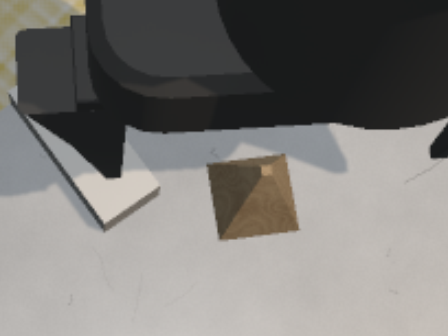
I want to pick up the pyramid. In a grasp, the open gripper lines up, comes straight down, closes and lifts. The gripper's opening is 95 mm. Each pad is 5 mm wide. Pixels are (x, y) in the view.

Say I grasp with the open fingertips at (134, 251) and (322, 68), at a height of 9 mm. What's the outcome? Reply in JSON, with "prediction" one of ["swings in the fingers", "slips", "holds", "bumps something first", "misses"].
{"prediction": "slips"}
